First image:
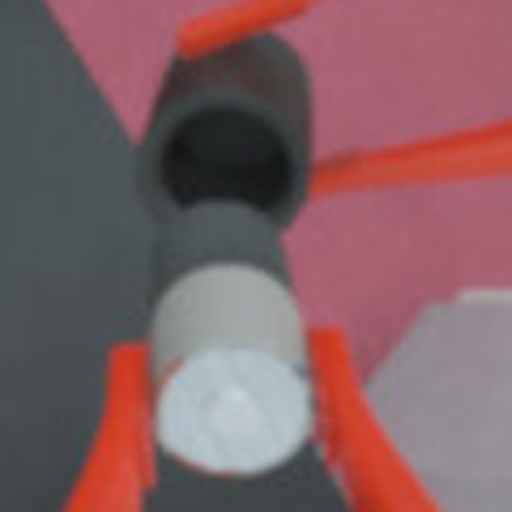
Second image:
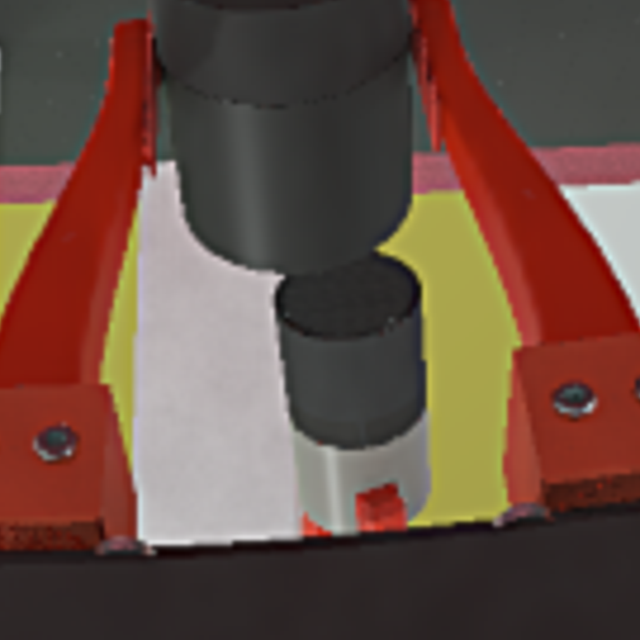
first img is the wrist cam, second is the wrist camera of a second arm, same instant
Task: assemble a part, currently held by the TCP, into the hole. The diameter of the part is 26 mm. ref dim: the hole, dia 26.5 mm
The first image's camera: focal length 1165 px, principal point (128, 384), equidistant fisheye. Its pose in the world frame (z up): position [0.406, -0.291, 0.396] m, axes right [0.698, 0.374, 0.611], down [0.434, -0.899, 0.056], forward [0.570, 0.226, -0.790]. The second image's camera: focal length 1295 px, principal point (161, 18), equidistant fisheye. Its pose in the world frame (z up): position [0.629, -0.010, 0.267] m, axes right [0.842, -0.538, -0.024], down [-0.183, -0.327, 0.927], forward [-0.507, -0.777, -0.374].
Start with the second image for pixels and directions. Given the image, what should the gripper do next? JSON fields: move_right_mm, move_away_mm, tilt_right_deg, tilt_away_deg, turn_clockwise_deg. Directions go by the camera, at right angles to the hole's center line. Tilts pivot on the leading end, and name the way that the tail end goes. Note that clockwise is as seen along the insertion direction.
{"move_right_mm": -7.2, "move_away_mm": -1.9, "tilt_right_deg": -2, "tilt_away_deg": 7, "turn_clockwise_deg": 0}
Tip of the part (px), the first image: (219, 261)
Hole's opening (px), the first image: (222, 174)
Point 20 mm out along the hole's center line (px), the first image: (214, 217)
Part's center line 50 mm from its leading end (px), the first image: (234, 411)
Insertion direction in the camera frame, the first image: [0.15, -0.57, 0.81]
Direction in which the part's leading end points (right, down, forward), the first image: [0.02, -0.56, 0.83]
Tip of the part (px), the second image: (347, 291)
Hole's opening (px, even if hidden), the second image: (297, 195)
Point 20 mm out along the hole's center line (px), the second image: (304, 284)
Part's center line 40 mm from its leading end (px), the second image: (361, 454)
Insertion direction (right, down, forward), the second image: [-0.13, -0.84, -0.53]
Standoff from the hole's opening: 24 mm
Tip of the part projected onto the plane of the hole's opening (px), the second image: (341, 185)
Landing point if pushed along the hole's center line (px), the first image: (228, 205)
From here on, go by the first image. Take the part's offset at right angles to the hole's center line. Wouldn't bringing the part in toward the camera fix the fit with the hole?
Yes
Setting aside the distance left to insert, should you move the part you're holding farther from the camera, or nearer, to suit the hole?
Nearer
